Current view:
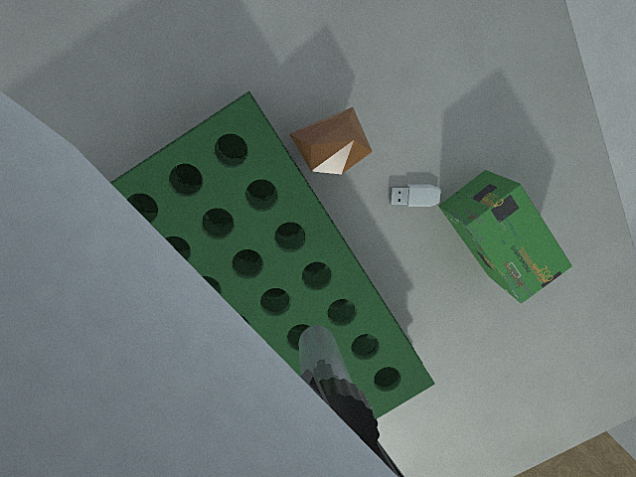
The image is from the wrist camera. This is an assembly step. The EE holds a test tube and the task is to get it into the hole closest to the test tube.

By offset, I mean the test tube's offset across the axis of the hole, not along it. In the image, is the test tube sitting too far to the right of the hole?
No
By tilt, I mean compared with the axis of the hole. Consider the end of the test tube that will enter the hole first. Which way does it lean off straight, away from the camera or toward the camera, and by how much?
Away from the camera, 18°
